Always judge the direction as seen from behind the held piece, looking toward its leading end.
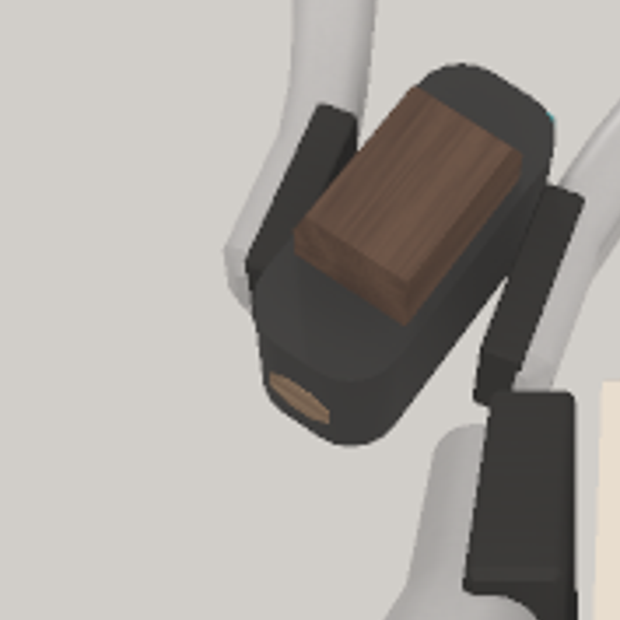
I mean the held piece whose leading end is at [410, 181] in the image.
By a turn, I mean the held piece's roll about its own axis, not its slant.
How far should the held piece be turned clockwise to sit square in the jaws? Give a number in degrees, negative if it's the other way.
14.3
